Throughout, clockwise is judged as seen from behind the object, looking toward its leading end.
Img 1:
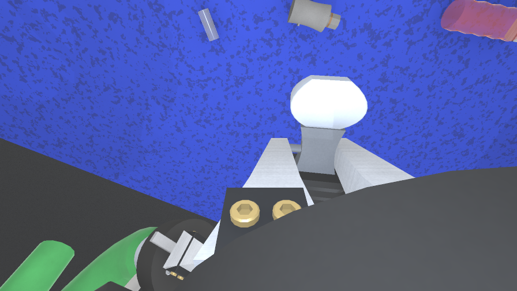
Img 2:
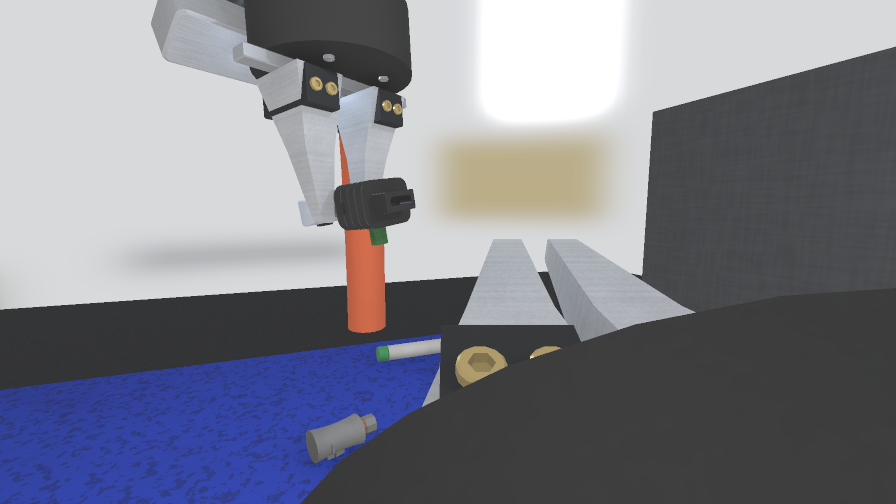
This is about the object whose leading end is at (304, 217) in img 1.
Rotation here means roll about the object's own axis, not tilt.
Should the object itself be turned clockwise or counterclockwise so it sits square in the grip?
Counterclockwise

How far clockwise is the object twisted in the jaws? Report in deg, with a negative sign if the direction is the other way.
7.6
